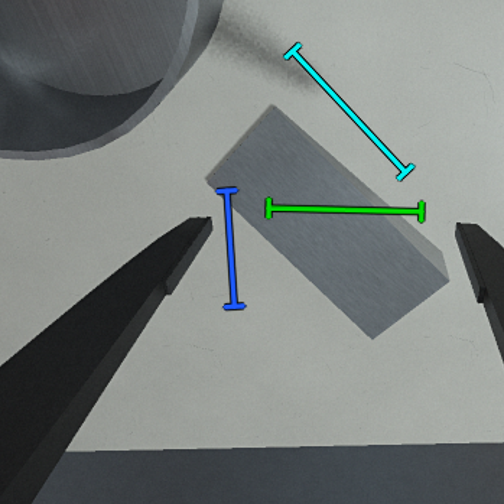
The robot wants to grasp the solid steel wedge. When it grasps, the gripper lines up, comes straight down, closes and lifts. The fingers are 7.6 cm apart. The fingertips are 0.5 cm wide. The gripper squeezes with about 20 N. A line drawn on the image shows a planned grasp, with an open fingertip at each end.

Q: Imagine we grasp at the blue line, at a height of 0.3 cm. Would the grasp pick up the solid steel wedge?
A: No.
